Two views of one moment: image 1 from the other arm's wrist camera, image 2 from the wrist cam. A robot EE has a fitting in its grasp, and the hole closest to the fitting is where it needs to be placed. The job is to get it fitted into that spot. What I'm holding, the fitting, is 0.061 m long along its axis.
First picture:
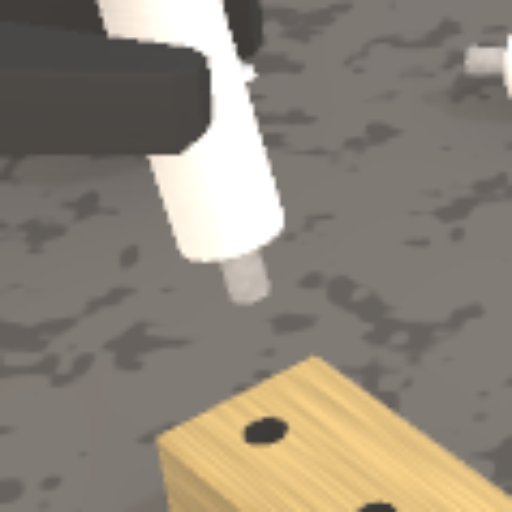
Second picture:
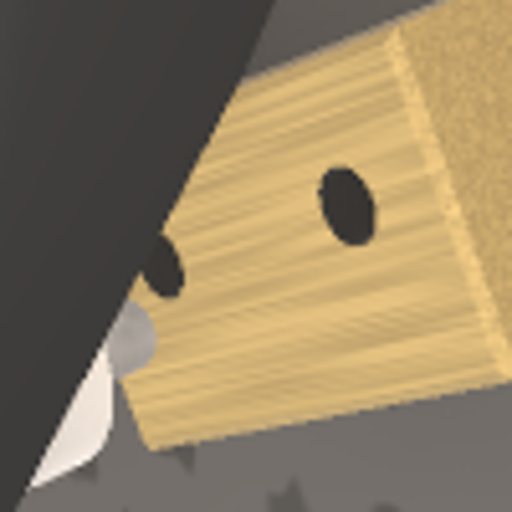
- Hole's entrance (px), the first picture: [265, 431]
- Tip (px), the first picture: [251, 294]
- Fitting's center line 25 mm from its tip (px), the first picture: [175, 50]
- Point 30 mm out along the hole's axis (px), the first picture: [219, 163]
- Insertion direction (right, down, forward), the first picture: [0.04, 0.88, 0.47]
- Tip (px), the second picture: [130, 333]
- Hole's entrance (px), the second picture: [347, 206]
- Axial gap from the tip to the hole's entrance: 1.51 cm
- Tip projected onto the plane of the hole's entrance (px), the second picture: [359, 225]
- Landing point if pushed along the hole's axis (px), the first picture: [273, 424]

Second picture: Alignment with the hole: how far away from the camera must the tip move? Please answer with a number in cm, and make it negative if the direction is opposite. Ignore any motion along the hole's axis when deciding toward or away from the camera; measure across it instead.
0.03

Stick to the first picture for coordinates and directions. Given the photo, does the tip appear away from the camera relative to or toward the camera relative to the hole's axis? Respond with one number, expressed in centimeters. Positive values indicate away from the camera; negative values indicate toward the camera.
0.08

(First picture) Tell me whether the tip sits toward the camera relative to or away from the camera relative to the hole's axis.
Away
